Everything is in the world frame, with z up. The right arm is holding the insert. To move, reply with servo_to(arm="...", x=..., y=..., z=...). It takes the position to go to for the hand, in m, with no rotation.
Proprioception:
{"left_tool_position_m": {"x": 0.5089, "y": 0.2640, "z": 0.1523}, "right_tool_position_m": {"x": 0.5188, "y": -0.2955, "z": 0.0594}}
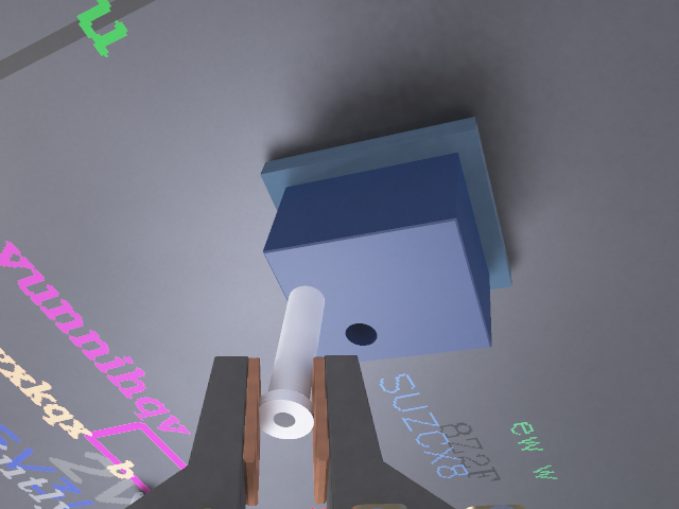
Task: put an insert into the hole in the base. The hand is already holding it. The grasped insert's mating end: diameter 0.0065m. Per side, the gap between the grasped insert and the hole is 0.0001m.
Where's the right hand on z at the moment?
0.0594 m
